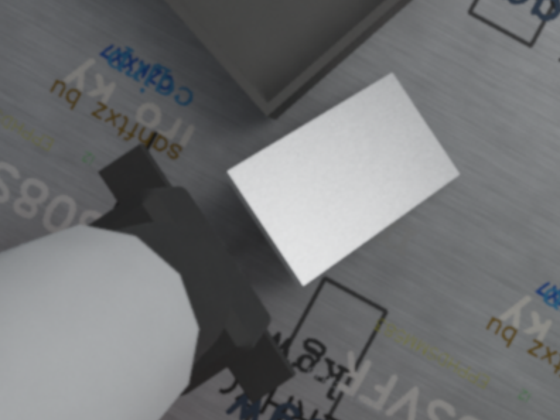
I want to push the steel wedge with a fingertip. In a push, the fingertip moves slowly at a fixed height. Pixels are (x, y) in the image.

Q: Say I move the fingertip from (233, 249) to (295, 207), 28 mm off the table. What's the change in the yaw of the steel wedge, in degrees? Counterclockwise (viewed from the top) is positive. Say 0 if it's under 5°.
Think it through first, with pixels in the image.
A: In the image, it goes mostly right.
The center of mass is at (326, 189).
The push's line passes through the center of mass.
Pushing right, through the center of mass, slides it with almost no turn.
Answer: 0
